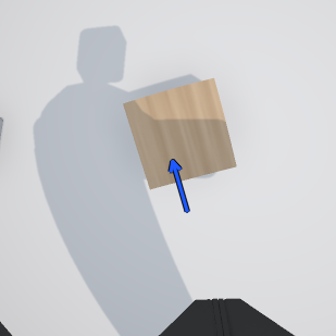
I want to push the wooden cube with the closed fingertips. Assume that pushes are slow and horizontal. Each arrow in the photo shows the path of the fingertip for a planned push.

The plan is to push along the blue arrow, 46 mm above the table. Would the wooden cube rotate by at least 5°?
Yes.
